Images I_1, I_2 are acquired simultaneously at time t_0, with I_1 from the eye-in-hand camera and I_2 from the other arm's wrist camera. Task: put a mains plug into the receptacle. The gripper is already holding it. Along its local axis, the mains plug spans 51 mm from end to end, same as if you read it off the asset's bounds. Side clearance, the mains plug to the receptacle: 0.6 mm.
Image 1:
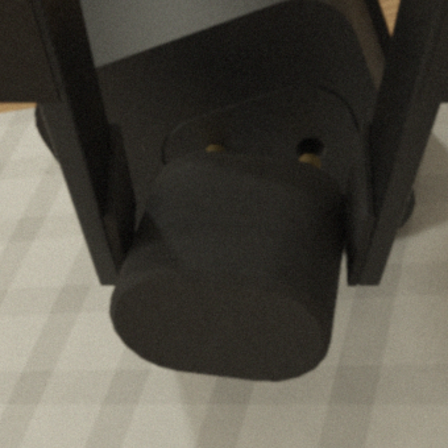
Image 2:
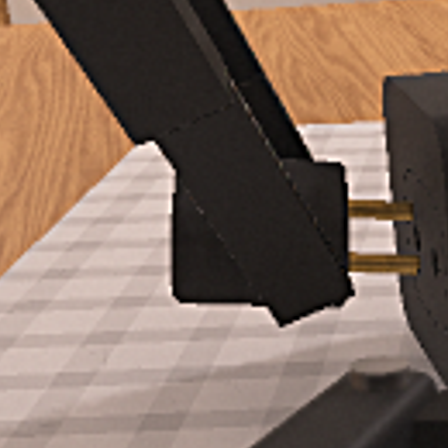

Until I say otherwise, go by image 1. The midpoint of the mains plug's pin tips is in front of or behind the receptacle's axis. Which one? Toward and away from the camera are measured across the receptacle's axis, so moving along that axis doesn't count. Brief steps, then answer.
Image 1: tip at [263, 157], receptacle at [267, 162]
Image 2: tip at [416, 237], receptacle at [425, 250]
Let g be the gap along the axis, d the offset away from image 1's camera, and s the offset to the right in image 1
s ≈ -0.8 mm
In image 1 it looks -1.2 mm out along the axis: 0.63 g + 0.78 d = -1.2
In image 2 it looks 1.7 mm out along the axis: 0.98 g + 0.11 d - 0.14 s = 1.7
Solving: g = 2.0 mm, d = -3.1 mm
=> in front
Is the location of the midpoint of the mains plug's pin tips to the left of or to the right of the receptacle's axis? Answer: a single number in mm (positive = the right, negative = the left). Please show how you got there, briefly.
Tip at [263, 157], receptacle at [267, 162]
Gap along the axis ≈ 2.0 mm
Pushed straight in, it lands at [262, 150]
Its miss has a component of 4.1 px to the left
Scale that way ≈ 4.91 px/mm
Offset = 4.1 / 4.91 = 0.8 mm
=> -0.8
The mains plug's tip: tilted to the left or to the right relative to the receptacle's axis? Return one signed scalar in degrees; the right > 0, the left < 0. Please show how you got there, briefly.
Tip at [263, 157]
50 mm back along its center line: [218, 327]
If it were straight, that would be at [266, 347]
The difference has a component of 47.2 px to the left
At about 6.08 px/mm, that's 47.2 / 6.08 = 7.8 mm
Its tail end leans asin(7.8 / 50) = 9° that way, so its tip points to the right
=> 9
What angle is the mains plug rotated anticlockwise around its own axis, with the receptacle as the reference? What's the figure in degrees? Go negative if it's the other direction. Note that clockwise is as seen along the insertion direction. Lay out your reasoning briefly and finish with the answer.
Across its tip, its midline runs from [206, 151] to [320, 162]
Matched to the receptacle, that would run from [210, 169] to [317, 143]
So it's rolled about 22° clockwise
=> -22
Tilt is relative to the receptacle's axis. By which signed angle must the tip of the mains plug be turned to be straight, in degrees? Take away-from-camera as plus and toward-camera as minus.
-5°
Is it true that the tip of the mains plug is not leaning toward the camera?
Yes
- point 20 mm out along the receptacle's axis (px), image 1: [268, 229]
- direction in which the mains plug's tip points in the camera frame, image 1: [0.16, -0.64, 0.75]
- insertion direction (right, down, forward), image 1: [0.00, -0.71, 0.70]
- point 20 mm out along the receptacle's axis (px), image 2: [336, 261]
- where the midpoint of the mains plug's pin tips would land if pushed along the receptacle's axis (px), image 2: [424, 236]
